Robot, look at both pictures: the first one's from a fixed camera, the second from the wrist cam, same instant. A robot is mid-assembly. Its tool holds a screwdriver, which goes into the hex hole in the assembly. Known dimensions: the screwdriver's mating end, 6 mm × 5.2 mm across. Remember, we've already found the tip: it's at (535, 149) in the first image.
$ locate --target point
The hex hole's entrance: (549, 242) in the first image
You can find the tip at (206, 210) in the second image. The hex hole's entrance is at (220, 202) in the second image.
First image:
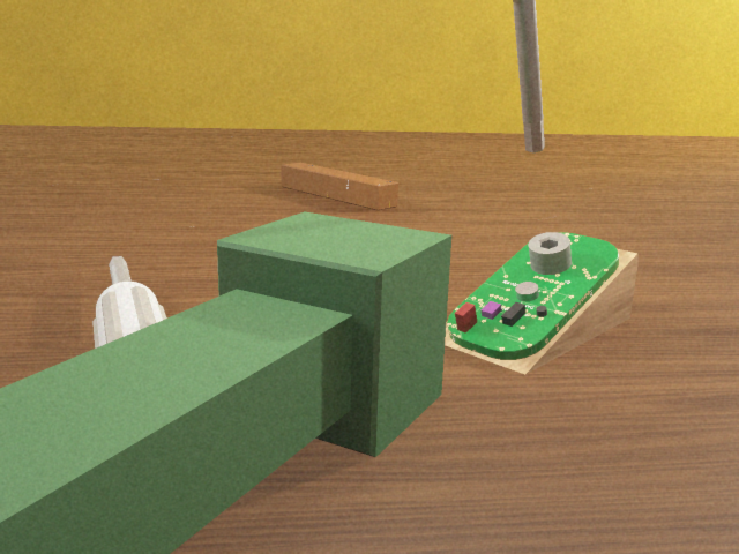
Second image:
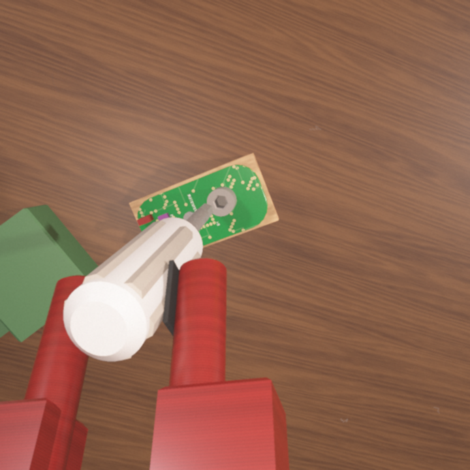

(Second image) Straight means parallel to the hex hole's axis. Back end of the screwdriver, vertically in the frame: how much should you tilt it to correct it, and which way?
3°, up
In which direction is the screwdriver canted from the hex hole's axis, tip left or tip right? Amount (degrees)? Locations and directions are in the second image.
0 degrees
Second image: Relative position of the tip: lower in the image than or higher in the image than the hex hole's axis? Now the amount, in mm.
higher, 2.3 mm
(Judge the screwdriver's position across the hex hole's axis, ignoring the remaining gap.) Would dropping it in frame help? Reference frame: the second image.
Yes
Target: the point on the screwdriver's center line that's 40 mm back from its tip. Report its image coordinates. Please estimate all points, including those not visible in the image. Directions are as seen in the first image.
(525, 19)
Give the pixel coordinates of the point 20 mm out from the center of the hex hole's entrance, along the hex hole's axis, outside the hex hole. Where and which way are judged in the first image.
(543, 188)
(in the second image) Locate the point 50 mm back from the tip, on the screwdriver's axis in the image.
(175, 244)
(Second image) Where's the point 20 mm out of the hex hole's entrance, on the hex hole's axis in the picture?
(212, 210)
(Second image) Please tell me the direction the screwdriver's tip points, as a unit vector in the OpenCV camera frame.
[0.14, -0.27, 0.95]
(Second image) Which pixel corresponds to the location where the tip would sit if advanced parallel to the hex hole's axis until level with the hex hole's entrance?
(220, 197)
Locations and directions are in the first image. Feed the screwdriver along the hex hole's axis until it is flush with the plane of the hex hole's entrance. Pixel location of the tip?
(544, 240)
